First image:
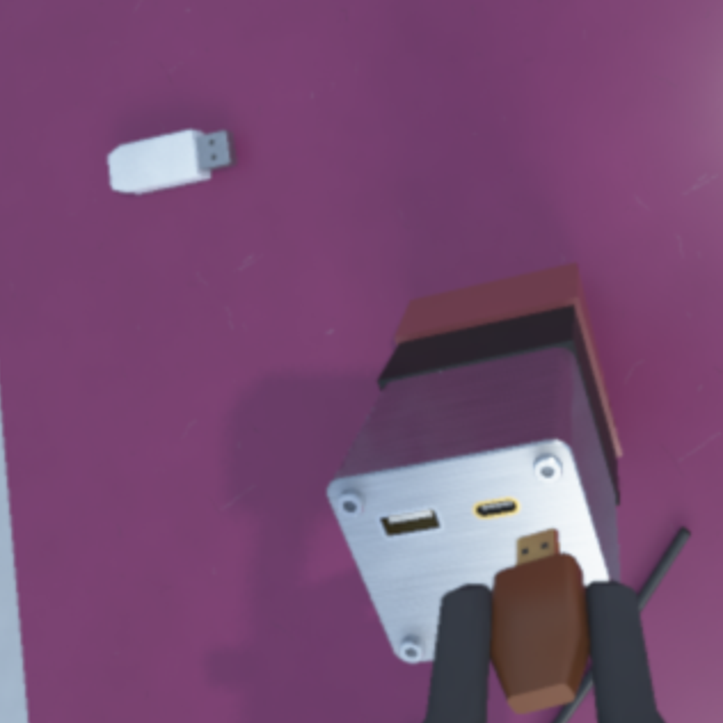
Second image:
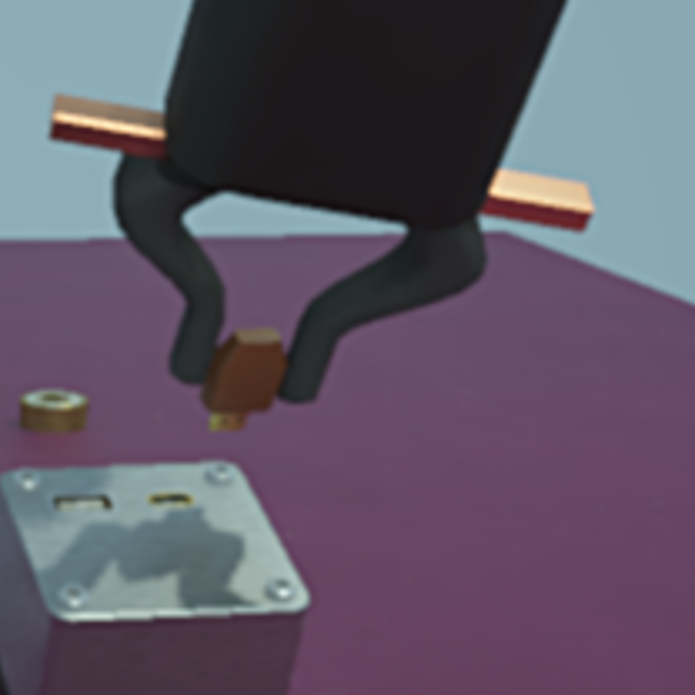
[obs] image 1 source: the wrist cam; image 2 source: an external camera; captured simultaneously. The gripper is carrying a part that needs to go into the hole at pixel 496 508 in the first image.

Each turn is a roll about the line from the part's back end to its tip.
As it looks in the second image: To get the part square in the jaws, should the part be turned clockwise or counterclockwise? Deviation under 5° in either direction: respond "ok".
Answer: Clockwise
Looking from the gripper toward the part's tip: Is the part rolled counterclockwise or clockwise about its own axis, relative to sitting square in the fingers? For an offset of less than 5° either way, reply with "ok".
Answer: Counterclockwise
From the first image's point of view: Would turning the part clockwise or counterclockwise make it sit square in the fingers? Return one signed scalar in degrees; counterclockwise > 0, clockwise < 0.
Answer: -20
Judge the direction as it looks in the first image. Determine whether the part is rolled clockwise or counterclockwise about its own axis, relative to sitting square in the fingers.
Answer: Counterclockwise
